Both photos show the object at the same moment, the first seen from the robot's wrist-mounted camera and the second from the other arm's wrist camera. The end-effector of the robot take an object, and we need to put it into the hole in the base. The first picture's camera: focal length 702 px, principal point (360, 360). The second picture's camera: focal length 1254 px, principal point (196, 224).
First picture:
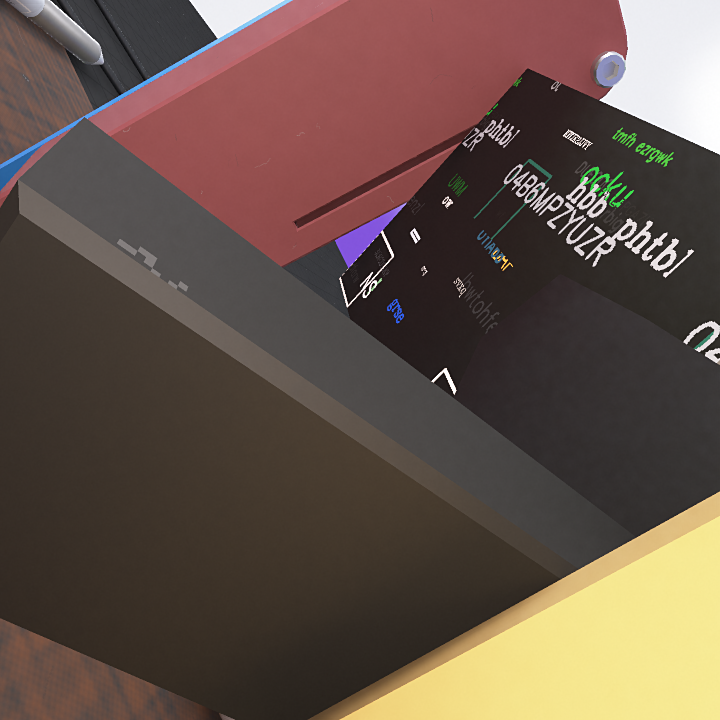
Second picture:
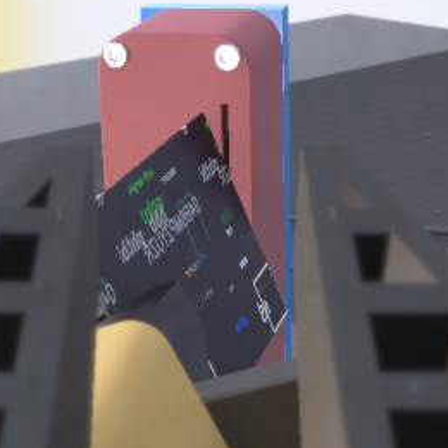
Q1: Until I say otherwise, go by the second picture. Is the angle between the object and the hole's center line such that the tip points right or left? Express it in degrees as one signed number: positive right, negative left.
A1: 1
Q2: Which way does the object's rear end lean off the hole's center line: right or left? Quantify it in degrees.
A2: 1° left
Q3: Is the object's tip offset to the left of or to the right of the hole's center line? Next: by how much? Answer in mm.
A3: 4 mm right
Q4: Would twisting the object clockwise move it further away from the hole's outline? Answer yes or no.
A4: No
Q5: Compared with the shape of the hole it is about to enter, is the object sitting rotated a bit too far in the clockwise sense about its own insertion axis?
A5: No
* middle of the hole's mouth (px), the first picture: (418, 160)
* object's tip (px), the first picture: (429, 180)
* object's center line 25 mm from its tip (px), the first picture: (461, 223)
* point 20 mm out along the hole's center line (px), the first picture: (443, 194)
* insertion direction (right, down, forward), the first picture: [-0.14, -0.52, 0.84]
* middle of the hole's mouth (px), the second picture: (227, 213)
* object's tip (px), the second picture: (244, 213)
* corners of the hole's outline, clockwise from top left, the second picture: (221, 107), (227, 108), (232, 312), (226, 312)
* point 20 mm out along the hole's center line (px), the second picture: (206, 239)
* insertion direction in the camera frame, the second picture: [0.26, -0.31, 0.91]
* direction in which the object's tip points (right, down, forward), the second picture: [0.29, -0.31, 0.91]
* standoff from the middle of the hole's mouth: 0 mm
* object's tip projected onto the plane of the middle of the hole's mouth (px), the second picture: (245, 213)
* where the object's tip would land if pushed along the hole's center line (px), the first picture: (428, 180)
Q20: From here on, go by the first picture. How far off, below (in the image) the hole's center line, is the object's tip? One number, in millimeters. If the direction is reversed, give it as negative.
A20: 4
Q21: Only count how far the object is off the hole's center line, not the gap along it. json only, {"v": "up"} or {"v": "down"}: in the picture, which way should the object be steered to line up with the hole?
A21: {"v": "up"}
